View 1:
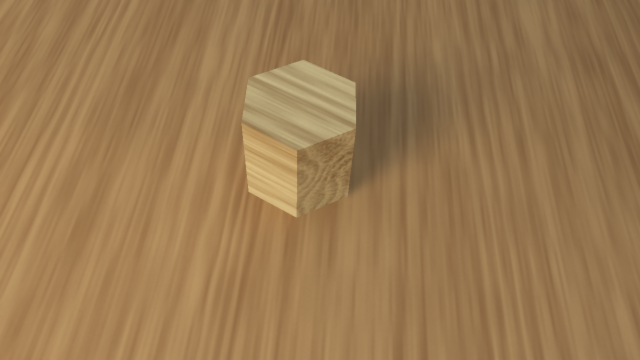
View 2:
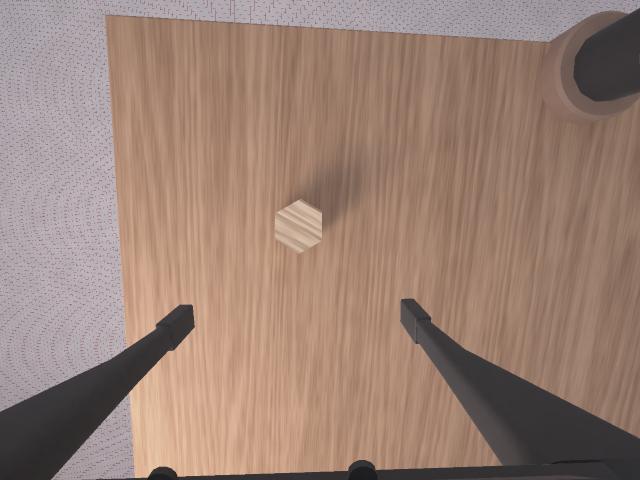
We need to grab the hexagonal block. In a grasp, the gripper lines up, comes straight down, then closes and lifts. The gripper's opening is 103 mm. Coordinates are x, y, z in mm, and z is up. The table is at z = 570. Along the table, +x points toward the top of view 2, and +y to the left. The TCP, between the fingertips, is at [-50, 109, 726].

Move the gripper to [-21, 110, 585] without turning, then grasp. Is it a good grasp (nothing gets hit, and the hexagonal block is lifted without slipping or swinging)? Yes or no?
Yes
